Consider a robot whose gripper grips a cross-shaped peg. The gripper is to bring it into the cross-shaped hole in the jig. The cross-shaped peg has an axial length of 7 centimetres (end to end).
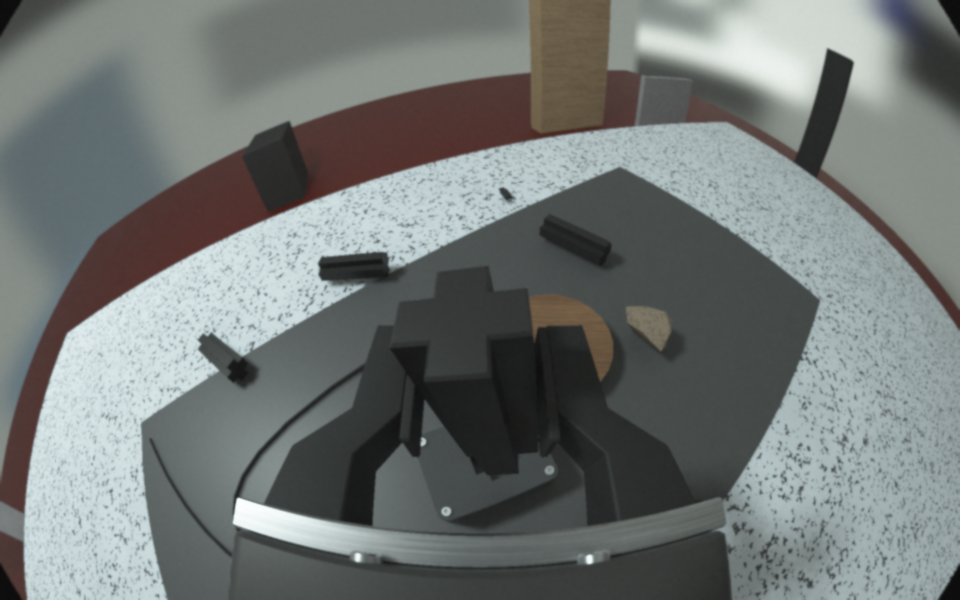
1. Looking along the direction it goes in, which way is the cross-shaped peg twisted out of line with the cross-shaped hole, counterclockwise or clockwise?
It's twisted 21° clockwise out of line.
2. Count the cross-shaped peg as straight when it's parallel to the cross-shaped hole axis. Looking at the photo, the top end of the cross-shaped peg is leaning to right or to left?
left
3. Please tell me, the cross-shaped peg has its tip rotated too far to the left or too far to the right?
Too far to the right.
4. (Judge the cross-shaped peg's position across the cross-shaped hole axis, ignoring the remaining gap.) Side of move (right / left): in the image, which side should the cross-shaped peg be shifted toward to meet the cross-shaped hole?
Left
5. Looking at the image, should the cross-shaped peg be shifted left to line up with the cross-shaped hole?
Yes
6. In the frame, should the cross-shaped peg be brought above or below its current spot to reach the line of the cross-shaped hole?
Above
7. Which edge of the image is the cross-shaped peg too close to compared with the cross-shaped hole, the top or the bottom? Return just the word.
bottom
